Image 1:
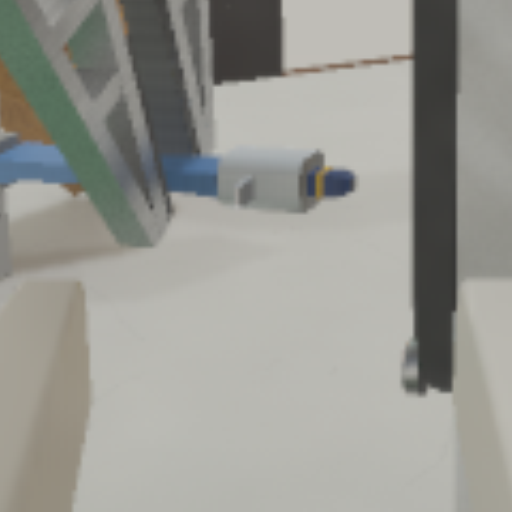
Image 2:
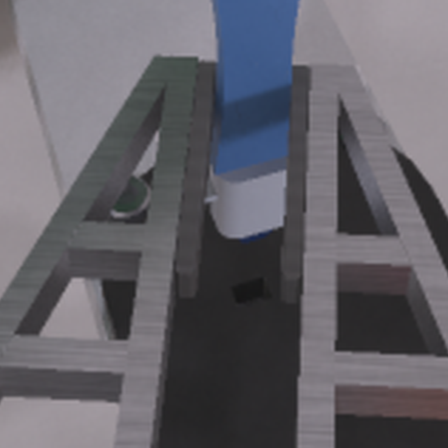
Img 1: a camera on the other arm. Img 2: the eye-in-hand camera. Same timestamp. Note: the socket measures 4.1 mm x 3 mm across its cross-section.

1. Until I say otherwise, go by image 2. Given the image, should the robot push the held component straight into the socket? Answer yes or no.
Yes. It's lined up and straight, so slide it straight in.

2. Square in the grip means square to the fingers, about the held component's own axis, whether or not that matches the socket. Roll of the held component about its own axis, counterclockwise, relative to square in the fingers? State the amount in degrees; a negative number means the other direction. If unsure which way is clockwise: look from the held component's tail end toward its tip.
+22
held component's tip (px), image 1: [353, 184]
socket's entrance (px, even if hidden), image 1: [453, 189]
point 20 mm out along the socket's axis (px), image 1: [280, 177]
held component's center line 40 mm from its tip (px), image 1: [33, 163]
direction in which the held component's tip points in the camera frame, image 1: [0.94, 0.10, -0.33]
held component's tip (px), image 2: [252, 235]
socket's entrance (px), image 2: [251, 292]
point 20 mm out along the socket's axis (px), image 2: [253, 188]
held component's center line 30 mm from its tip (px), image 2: [255, 50]
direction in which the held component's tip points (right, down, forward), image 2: [-0.03, 0.73, 0.68]
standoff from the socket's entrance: 11.4 mm
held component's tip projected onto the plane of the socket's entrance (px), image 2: [250, 291]
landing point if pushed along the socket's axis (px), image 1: [453, 190]

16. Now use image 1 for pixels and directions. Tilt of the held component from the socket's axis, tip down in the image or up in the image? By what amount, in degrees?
0 deg

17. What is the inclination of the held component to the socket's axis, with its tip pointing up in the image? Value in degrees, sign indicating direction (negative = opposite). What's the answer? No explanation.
0
